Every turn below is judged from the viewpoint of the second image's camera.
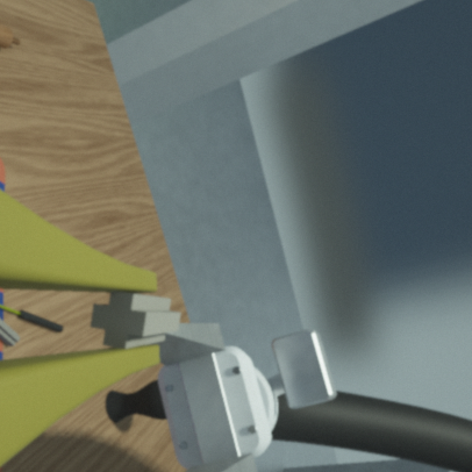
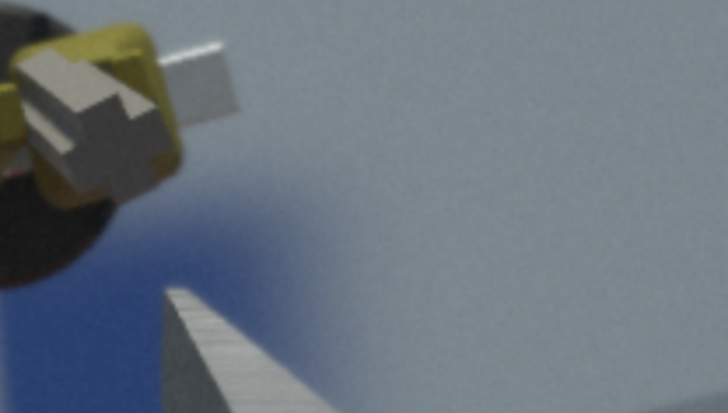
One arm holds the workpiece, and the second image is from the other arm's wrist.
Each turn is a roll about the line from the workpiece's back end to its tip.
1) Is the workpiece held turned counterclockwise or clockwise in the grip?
counterclockwise
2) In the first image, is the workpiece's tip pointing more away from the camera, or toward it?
away
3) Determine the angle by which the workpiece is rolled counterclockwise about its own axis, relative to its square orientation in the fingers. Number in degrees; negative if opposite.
11
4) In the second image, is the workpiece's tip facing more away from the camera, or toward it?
toward
